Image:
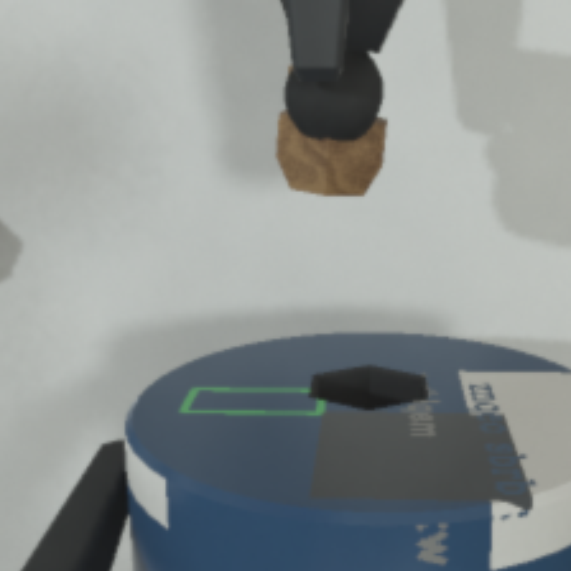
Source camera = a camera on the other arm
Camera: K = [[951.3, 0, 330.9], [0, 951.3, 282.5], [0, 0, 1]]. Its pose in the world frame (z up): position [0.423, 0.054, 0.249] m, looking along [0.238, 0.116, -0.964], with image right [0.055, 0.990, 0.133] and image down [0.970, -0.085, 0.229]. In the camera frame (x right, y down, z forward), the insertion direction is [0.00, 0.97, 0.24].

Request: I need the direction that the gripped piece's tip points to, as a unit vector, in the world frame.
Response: [0.99, -0.14, -0.03]

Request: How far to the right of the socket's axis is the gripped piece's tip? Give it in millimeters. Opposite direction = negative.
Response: -6.2

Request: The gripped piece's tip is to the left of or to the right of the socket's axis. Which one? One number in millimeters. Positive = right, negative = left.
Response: -6.2

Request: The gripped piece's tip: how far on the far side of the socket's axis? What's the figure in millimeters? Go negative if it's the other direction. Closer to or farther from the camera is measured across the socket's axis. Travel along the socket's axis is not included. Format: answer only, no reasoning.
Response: 4.7

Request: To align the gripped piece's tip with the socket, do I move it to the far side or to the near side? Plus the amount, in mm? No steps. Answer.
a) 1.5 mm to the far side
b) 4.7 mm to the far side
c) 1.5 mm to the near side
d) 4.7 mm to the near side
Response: d

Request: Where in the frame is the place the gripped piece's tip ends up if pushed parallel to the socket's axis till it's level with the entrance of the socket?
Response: [329, 376]

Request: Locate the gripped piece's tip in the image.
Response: [328, 189]

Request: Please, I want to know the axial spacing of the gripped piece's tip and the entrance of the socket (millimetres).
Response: 29.8

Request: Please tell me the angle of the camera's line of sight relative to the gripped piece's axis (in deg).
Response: 81

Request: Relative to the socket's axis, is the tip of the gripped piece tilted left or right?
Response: Left

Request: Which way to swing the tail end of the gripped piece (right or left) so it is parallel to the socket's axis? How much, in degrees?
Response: 5° left

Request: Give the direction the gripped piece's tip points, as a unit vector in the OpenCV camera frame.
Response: [-0.09, 0.96, 0.25]

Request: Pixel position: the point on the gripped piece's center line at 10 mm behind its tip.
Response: [334, 123]

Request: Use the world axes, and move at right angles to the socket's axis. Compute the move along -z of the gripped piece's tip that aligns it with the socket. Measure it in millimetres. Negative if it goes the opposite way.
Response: -5.6
